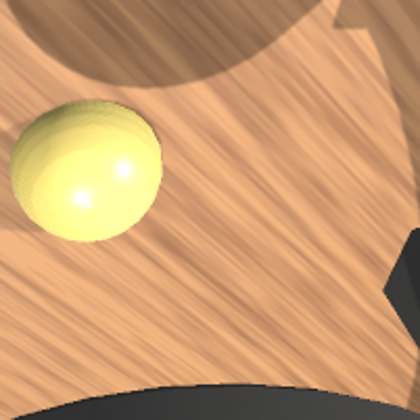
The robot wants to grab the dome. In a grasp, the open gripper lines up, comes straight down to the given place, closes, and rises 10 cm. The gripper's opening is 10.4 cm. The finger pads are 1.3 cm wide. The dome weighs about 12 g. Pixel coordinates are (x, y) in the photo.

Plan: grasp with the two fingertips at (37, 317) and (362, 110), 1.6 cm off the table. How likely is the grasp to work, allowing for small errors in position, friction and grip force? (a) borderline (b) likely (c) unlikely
c
